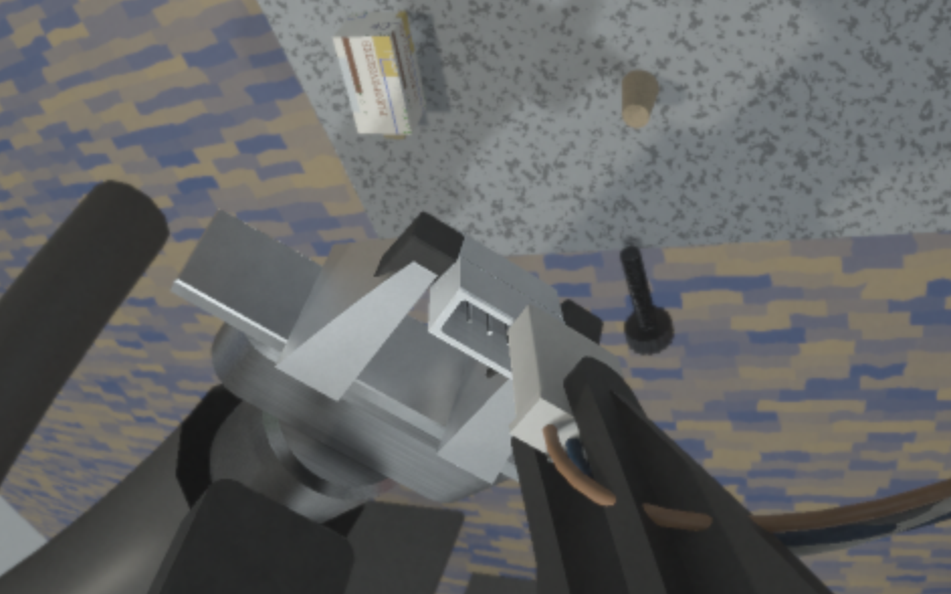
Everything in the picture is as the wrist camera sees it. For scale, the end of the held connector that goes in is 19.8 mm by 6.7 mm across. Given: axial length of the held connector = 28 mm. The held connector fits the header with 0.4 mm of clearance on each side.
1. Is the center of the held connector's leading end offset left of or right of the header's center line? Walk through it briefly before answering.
Leading end at [563, 344], header at [500, 343]
Gap along the axis ≈ 0.8 mm
Pushed straight in, it lands at [563, 342]
Its miss has a component of 62.8 px right
Scale that way ≈ 5.77 px/mm
Offset = 62.8 / 5.77 = 10.9 mm
Answer: right
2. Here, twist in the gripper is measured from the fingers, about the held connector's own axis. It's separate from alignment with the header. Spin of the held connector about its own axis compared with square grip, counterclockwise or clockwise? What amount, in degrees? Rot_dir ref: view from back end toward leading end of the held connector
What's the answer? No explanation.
1° counterclockwise
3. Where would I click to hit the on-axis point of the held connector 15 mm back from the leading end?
[573, 395]
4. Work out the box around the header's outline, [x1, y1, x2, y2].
[438, 298, 560, 385]
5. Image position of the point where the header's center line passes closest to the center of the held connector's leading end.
[500, 345]
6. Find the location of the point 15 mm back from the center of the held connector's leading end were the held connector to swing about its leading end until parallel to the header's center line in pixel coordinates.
[573, 395]
